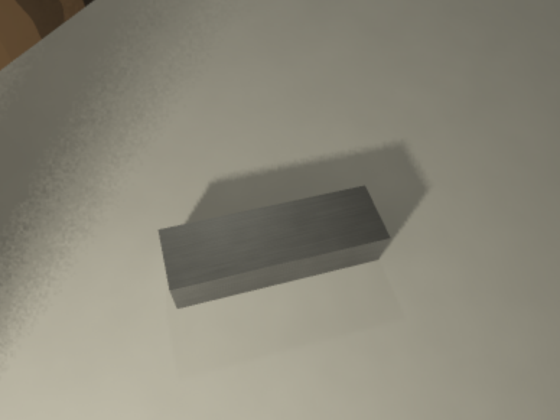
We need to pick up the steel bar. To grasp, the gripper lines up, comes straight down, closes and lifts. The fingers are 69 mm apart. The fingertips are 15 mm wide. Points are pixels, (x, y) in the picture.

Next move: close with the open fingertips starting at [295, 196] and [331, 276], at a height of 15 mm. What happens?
It swings in the fingers, since they grip too far from its center of mass.
